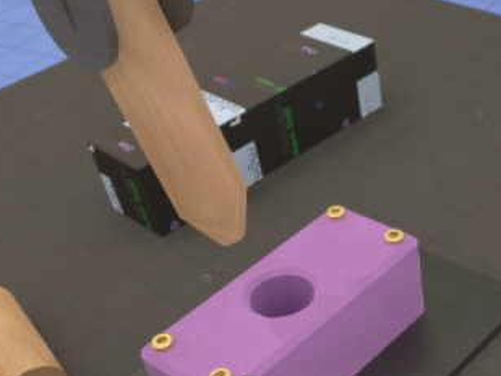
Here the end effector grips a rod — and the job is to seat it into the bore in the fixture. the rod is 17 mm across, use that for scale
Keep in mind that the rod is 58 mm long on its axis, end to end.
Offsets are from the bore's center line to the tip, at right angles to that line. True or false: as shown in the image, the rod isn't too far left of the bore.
False

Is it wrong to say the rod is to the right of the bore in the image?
Yes

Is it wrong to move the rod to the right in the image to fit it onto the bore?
No

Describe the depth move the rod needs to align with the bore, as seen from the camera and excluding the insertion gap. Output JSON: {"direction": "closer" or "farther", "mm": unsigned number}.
{"direction": "farther", "mm": 4.0}

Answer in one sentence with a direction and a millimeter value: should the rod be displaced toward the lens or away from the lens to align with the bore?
It should be displaced 4.0 mm away from the lens.

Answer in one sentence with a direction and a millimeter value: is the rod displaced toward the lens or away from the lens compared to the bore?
It is displaced 4.0 mm toward the lens.

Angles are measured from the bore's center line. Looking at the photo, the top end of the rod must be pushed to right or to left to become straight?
right

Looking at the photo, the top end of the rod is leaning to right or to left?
left

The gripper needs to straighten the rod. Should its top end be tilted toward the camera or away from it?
toward

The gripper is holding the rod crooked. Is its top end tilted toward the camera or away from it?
away

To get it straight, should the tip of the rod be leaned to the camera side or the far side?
Lean it 14° to the far side.
